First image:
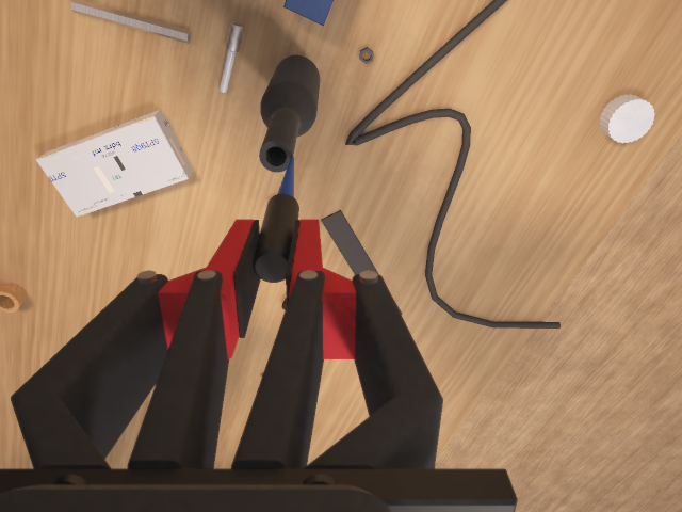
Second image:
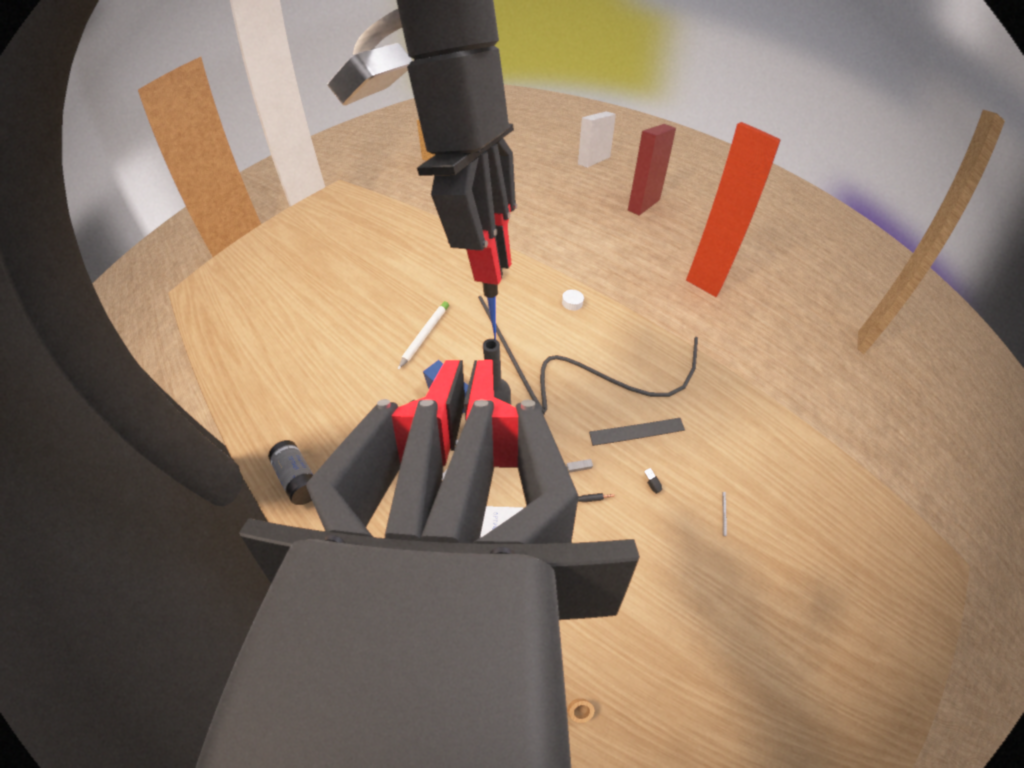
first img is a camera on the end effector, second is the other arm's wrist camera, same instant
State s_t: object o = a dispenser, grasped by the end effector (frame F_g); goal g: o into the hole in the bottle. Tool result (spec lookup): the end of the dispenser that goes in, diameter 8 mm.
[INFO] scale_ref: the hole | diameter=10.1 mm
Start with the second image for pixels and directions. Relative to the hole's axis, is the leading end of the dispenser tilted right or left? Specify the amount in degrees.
Right, 1.2 degrees
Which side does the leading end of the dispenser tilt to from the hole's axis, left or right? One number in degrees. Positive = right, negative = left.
1.2
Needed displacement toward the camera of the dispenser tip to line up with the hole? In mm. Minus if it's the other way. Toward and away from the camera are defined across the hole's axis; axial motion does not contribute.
6.8
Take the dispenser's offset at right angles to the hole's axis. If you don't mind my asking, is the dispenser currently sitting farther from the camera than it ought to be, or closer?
farther
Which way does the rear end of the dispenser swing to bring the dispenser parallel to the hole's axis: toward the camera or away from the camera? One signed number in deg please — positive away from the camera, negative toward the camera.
-1.1
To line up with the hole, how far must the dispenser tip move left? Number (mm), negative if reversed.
4.2
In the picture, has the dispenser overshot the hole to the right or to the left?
It has overshot to the right.
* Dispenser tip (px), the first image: [292, 158]
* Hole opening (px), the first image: [276, 156]
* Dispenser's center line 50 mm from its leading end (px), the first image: [284, 202]
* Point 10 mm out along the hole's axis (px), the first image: [273, 164]
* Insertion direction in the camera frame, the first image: [0.00, -0.53, 0.85]
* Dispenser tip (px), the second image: [495, 338]
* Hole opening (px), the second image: [491, 344]
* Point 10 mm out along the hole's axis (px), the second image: [490, 337]
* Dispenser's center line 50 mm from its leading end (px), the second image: [491, 298]
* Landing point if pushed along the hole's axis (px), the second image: [495, 339]
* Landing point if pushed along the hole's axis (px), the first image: [292, 158]
